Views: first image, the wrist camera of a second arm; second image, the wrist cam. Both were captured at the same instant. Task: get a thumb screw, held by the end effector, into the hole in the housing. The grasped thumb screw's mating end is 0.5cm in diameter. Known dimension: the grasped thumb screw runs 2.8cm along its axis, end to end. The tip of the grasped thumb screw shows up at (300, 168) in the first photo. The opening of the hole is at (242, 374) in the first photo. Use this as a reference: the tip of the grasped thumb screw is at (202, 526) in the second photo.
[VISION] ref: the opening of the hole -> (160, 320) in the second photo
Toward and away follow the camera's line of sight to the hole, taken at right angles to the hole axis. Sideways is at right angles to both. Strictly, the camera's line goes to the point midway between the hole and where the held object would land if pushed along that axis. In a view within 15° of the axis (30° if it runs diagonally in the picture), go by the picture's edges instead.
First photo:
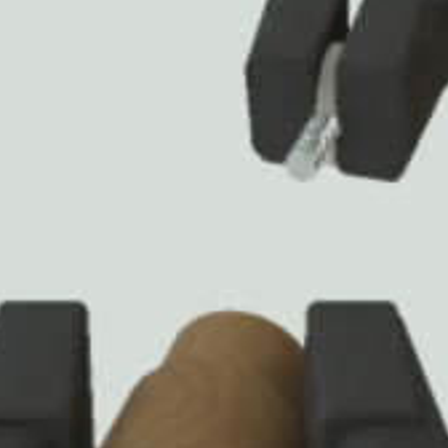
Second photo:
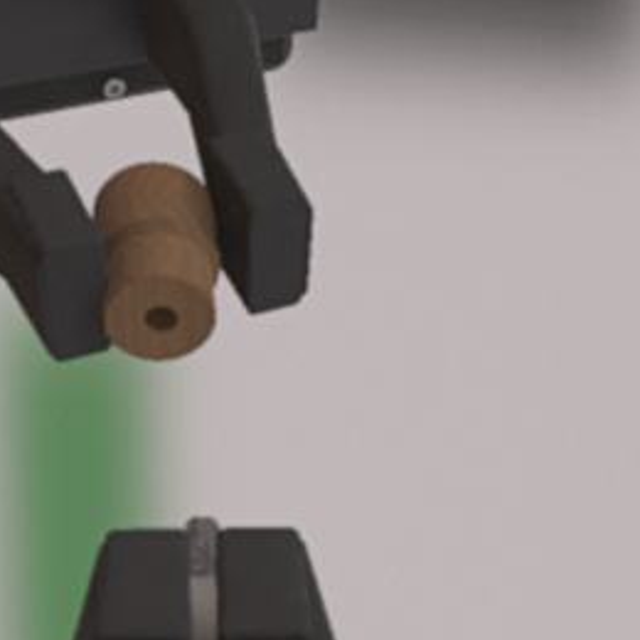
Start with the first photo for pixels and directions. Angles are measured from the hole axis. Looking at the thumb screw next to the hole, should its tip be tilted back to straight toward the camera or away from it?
Its tip should be tilted back toward the camera.

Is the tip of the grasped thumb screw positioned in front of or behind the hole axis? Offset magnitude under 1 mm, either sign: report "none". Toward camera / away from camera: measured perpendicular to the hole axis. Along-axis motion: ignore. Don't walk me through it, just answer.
in front

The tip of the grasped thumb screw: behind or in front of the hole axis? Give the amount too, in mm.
2.4 mm in front

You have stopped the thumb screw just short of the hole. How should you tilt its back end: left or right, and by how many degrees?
Left, 2°

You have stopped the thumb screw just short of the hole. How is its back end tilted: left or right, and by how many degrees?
Right, 2°

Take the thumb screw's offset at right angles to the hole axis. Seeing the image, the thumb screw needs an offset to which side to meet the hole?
The right
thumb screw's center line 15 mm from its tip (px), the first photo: (326, 123)
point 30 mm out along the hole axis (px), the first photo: (297, 252)
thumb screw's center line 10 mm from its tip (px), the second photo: (203, 582)
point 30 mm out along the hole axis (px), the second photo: (168, 453)
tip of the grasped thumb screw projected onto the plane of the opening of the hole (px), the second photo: (183, 300)
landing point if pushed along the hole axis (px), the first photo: (212, 342)
